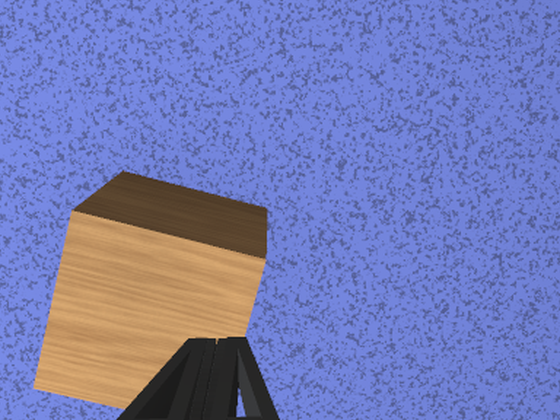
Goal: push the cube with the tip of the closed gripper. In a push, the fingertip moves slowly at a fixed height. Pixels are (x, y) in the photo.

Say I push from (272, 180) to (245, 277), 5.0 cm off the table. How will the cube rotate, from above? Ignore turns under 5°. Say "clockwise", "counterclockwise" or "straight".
clockwise

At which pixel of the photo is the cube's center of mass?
(165, 286)

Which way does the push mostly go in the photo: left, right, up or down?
down
